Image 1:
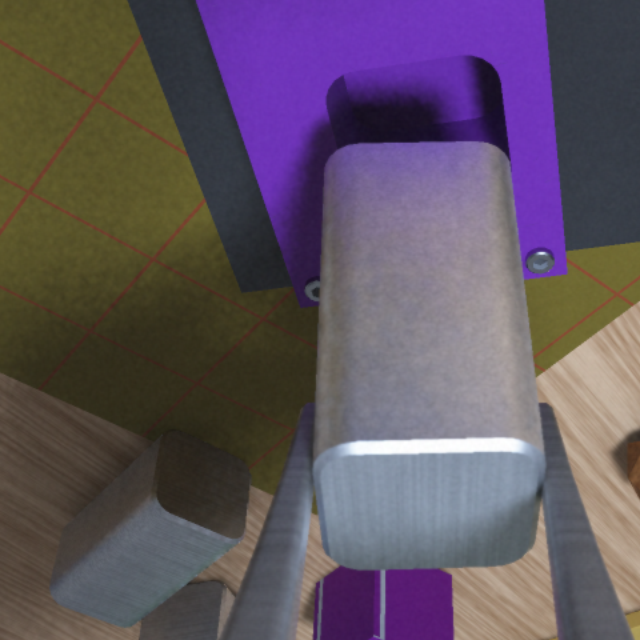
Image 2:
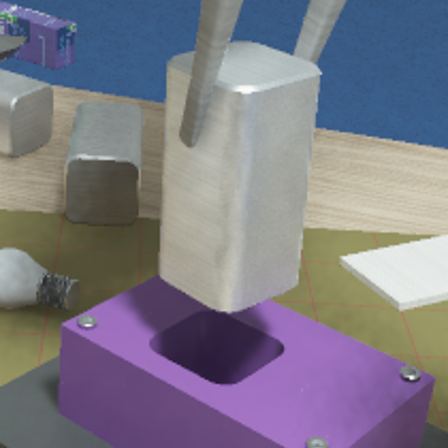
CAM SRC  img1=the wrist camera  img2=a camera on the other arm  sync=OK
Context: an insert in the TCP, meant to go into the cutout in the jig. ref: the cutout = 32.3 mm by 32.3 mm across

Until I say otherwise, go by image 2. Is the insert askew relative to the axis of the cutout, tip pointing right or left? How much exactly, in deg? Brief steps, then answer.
Tip at [227, 280]
50 mm back along its center line: [240, 114]
If it were straight, that would be at [246, 115]
The difference has a component of 6.2 px left
At about 3.82 px/mm, that's 6.2 / 3.82 = 1.6 mm
Its rear end leans asin(1.6 / 50) = 2° that way, so its tip points right
So: 2 degrees right

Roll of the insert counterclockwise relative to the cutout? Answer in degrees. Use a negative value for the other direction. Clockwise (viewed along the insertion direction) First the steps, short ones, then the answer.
Across its tip, its midline runs from [193, 260] to [264, 301]
Matched to the cutout, that would run from [187, 263] to [269, 298]
So it's rolled about 9° clockwise
So: -9

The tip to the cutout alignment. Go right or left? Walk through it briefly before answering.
Tip at [227, 280], cutout at [216, 345]
Gap along the axis ≈ 22.0 mm
Pushed straight in, it lands at [220, 345]
Its miss has a component of 3.2 px right
Scale that way ≈ 3.42 px/mm
Offset = 3.2 / 3.42 = 0.9 mm
So: Left
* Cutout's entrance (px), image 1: [421, 137]
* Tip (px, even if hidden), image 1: [417, 211]
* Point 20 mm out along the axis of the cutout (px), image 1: [422, 205]
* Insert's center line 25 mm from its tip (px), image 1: [421, 314]
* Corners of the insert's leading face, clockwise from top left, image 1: [328, 145], [505, 141], [496, 270], [339, 273]
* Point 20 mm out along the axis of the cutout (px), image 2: [223, 286]
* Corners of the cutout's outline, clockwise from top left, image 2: [139, 344], [208, 305], [293, 347], [226, 390]
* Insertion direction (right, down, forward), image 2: [-0.05, 0.87, 0.49]
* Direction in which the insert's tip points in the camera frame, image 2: [-0.02, 0.88, 0.48]
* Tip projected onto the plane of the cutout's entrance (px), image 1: [416, 135]

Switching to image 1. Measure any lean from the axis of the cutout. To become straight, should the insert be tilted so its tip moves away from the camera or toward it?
It should be tilted so its tip moves away from the camera.

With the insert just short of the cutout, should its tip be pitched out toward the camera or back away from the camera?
Back away from the camera
